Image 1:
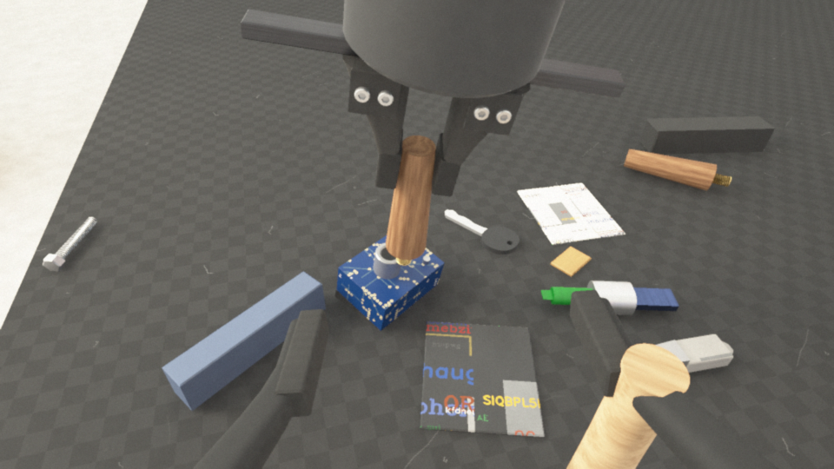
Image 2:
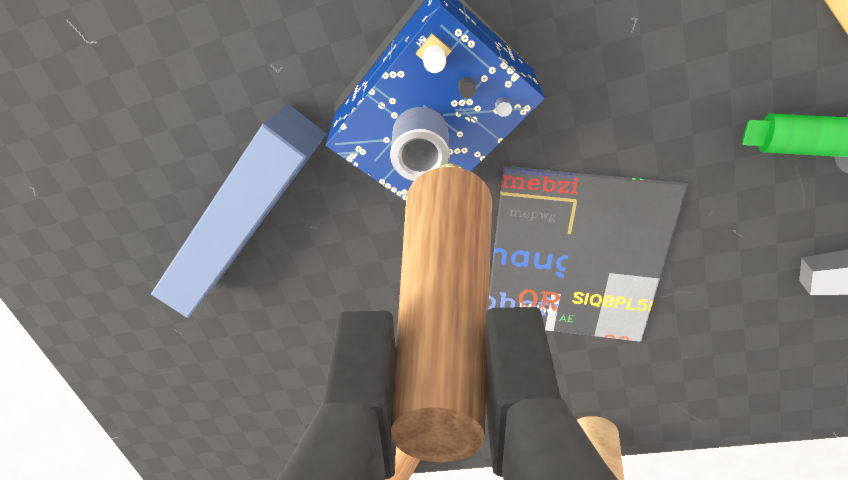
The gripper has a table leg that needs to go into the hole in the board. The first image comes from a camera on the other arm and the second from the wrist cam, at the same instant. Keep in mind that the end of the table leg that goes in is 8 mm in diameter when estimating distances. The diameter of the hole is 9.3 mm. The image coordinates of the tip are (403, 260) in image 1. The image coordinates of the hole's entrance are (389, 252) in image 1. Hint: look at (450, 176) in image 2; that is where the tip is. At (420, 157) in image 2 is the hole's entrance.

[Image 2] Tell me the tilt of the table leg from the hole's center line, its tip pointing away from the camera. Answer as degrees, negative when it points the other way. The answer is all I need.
0
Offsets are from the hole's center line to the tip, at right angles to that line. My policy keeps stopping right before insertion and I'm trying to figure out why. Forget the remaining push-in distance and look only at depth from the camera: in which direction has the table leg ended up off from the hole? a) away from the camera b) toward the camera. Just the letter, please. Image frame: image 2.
a
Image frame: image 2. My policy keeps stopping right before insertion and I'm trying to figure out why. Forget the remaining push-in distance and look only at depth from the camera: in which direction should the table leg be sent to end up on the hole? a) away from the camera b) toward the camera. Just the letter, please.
b
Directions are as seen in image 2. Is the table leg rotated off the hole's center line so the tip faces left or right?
Right
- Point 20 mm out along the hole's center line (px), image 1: (394, 226)
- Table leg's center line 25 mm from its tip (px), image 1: (408, 227)
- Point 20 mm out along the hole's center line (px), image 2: (419, 201)
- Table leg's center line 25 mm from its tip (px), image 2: (447, 236)
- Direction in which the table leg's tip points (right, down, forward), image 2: [0.05, -0.61, 0.79]
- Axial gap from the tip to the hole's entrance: 1.3 mm
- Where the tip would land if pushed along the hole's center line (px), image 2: (450, 173)
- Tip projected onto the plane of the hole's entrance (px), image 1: (403, 261)
